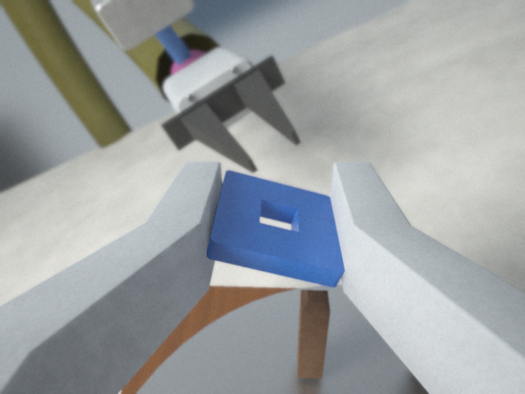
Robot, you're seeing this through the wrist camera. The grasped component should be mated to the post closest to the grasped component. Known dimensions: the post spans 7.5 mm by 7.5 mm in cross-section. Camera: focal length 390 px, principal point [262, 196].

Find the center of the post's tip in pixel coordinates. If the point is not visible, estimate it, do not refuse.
[315, 295]
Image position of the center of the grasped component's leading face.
[273, 231]
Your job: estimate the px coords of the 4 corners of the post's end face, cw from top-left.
[307, 290], [322, 290], [323, 302], [308, 301]
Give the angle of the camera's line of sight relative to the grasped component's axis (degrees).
53°
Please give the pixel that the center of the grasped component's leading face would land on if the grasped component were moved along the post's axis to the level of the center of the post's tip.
[273, 300]
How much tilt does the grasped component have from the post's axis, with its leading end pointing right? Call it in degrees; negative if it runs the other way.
-16
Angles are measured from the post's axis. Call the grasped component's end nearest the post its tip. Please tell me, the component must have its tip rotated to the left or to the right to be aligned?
To the right.
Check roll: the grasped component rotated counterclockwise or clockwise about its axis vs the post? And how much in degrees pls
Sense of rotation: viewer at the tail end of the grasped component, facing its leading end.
counterclockwise, 1°
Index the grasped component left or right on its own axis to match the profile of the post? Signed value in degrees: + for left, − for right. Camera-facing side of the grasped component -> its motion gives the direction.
1
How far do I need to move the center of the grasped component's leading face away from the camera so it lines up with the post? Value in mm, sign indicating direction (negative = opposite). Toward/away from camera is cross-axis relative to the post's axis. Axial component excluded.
3
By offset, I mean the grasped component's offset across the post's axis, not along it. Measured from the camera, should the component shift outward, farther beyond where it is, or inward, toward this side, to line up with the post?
Outward
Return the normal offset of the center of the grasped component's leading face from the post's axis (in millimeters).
11 mm
